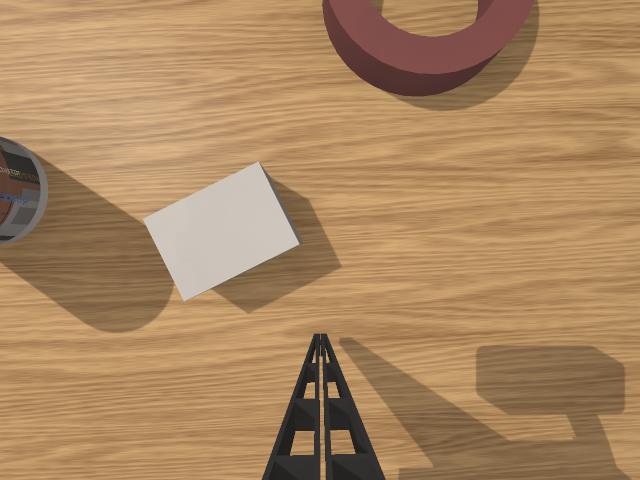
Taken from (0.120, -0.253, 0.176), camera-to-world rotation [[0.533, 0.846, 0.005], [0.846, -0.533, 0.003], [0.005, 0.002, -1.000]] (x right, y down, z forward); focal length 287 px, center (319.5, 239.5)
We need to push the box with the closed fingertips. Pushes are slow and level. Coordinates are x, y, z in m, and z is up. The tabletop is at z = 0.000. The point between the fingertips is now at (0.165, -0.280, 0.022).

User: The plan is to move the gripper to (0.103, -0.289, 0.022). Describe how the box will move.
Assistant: It slides along with almost no turn.
